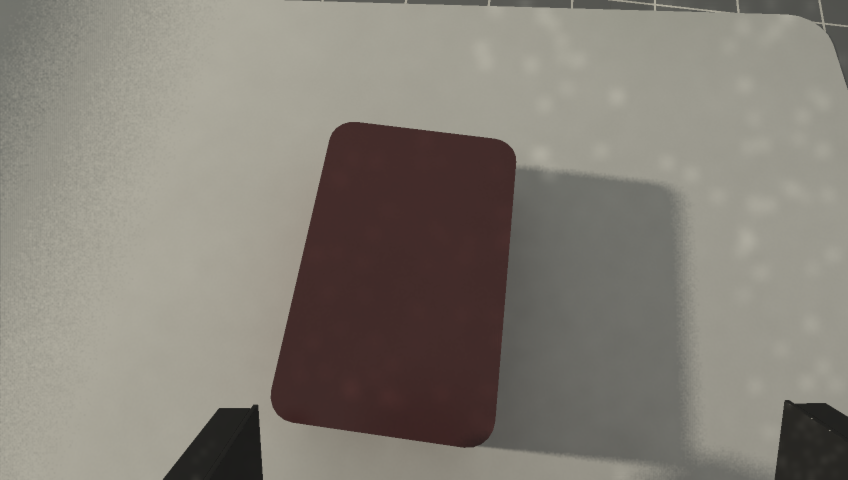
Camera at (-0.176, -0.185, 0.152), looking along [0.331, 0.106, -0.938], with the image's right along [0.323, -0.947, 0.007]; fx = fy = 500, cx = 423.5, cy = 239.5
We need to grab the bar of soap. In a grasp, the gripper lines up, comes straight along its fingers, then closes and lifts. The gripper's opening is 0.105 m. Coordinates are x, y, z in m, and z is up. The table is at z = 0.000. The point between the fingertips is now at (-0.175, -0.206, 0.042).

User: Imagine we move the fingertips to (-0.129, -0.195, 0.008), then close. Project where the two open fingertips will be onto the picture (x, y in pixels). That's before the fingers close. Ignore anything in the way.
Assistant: (328, 276) and (678, 274)

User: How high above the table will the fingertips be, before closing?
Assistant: 0.008 m

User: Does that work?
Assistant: No.
